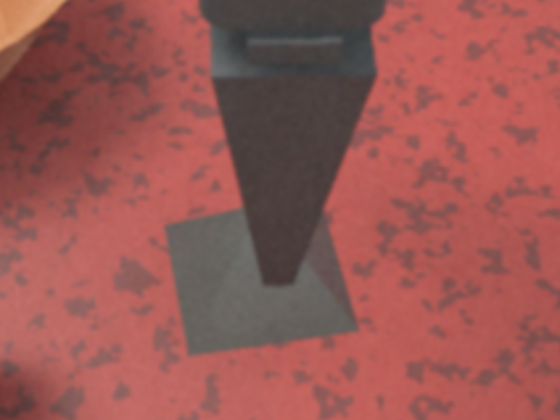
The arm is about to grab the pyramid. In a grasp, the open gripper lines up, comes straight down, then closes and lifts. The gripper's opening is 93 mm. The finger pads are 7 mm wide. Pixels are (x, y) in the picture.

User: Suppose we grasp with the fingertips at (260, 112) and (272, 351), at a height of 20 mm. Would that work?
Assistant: No
